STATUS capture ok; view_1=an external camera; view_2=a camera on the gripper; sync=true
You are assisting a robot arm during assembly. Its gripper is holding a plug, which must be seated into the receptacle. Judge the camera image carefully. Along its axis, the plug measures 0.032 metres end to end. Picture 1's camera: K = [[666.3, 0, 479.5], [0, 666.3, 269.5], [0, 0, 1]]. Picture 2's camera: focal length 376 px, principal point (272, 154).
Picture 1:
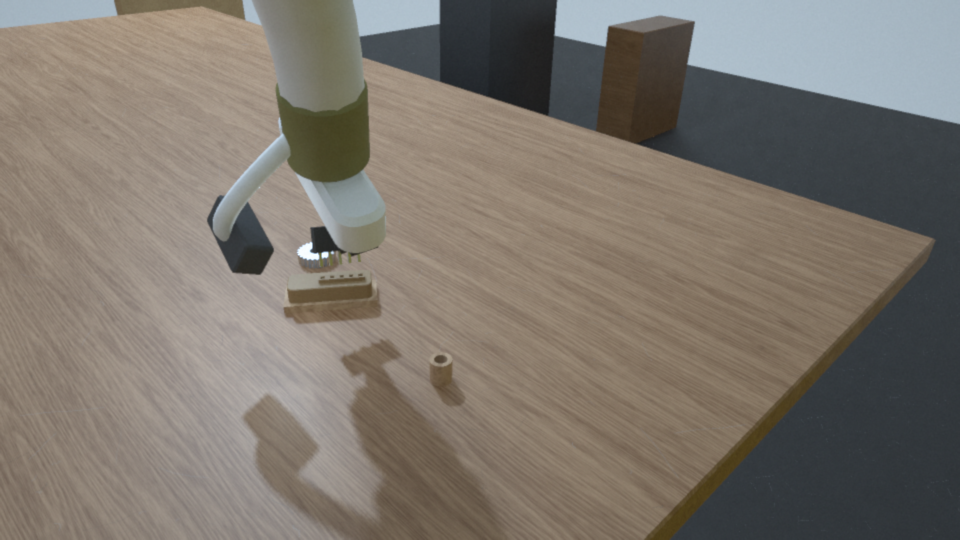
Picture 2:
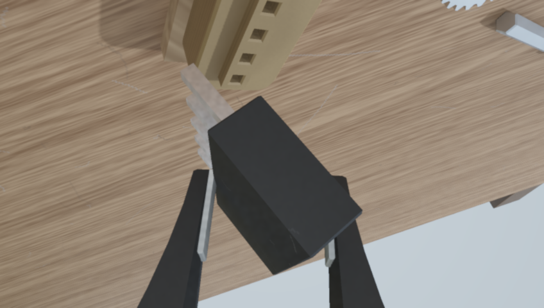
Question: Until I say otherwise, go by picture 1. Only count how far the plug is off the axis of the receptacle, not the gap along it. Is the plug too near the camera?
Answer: Yes
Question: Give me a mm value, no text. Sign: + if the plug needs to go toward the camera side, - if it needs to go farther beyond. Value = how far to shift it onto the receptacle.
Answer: -20.0
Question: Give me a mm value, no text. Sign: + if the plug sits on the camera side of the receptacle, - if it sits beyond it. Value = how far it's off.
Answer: 20.0
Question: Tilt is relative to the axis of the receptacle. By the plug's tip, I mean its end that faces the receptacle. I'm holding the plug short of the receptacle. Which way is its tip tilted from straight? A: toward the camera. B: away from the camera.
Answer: A
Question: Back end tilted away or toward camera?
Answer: away
